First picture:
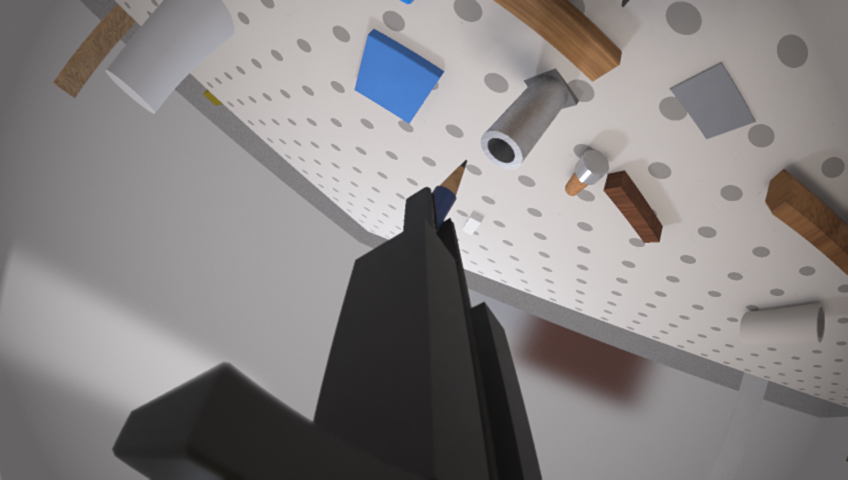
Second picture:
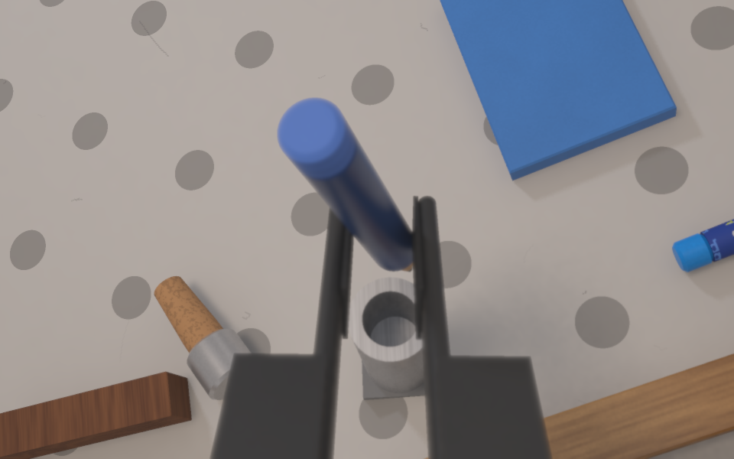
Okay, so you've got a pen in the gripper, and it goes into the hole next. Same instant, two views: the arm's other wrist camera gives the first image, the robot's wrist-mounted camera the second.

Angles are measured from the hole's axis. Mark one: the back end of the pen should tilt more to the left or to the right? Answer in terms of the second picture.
right

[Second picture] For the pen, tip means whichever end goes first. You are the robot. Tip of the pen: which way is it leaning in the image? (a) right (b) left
a

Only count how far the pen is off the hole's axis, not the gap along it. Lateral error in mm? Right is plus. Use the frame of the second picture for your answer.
5.3 mm

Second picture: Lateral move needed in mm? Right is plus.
-5.3 mm

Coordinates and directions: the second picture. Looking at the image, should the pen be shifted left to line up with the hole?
Yes

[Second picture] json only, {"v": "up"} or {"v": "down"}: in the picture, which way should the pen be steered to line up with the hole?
{"v": "down"}

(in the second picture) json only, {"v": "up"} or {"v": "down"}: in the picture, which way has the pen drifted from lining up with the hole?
{"v": "up"}
